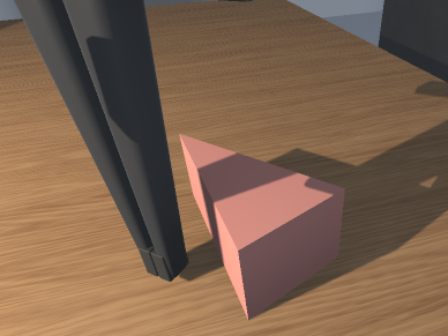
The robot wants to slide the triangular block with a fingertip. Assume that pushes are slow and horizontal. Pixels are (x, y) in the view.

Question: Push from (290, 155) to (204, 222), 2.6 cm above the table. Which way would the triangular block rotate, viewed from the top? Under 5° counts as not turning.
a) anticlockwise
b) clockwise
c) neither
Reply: a

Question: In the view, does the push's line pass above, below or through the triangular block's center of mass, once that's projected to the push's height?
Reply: Above it

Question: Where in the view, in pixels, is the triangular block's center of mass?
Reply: (251, 218)

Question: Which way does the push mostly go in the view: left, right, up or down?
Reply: left
